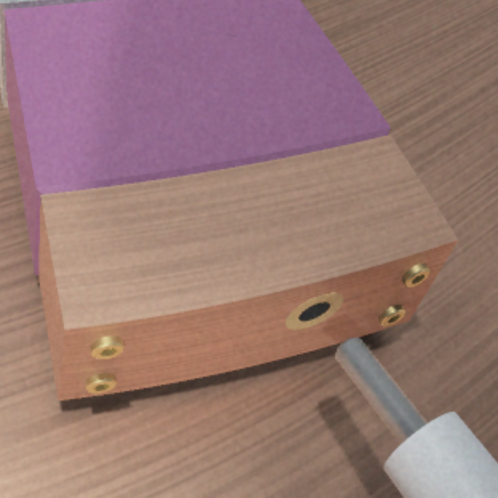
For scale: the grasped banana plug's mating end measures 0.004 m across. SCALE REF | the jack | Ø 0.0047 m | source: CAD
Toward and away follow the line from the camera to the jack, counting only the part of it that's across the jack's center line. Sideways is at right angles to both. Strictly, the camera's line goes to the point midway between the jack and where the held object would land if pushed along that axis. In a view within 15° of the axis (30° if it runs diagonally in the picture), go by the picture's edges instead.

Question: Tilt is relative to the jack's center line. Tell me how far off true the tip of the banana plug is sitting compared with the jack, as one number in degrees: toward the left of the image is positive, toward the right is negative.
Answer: 11°
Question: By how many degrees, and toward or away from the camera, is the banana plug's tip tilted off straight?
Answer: 4 degrees, away from the camera.
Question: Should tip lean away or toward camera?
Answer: toward
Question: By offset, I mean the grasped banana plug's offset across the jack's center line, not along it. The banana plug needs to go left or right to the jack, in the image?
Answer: Left
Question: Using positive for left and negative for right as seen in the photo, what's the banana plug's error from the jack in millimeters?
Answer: -2.0 mm
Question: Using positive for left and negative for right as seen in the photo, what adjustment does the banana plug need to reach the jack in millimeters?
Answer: +2.0 mm
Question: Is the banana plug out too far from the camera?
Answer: No
